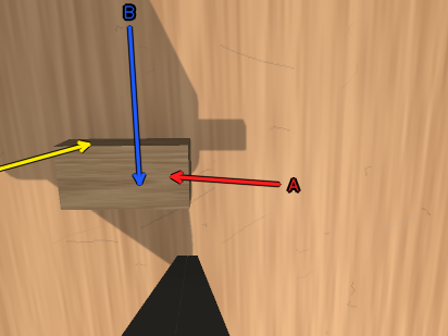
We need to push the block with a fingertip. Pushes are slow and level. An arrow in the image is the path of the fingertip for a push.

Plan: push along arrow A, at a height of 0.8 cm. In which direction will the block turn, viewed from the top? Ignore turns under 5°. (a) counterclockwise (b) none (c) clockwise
b
